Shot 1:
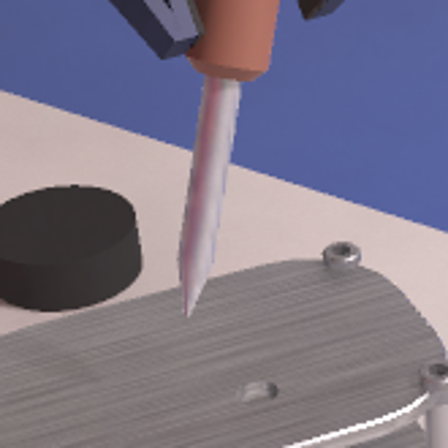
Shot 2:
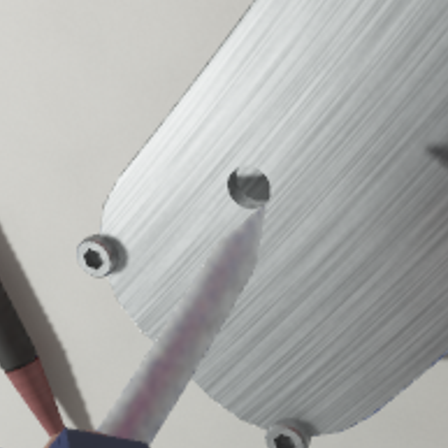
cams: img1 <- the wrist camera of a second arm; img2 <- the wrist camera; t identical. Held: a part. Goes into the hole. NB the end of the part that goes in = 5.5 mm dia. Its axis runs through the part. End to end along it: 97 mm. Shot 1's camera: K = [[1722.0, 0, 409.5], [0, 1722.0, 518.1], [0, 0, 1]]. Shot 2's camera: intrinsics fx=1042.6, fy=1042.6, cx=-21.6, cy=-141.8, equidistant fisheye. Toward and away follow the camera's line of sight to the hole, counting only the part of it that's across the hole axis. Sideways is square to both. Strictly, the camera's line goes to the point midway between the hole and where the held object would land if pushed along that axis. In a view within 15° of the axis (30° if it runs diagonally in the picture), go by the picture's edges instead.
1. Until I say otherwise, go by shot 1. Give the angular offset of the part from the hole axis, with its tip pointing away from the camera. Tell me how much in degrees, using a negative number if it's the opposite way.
-18

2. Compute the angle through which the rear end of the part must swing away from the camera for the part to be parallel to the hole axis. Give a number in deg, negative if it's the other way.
-18

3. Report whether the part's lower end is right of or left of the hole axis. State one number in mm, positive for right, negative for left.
-9.2

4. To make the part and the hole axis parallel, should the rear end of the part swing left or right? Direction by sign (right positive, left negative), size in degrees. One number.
-16

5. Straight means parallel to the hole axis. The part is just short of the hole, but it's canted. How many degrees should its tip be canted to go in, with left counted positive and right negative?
-16°

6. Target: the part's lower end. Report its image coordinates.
(187, 315)

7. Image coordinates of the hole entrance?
(258, 392)

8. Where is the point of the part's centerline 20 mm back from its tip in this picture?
(207, 184)

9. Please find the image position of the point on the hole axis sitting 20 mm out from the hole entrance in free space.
(245, 283)

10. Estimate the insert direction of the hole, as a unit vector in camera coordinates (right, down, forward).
[0.04, 0.77, 0.64]

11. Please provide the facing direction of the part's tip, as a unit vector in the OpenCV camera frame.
[-0.19, 0.92, 0.33]

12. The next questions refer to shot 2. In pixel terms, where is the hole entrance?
(248, 187)

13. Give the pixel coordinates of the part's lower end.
(262, 208)

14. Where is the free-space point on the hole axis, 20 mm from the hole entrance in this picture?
(181, 247)

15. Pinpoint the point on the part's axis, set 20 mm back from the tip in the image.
(186, 337)

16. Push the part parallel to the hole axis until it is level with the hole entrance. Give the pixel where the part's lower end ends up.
(306, 165)

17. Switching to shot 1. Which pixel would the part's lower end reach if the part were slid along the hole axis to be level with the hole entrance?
(198, 394)
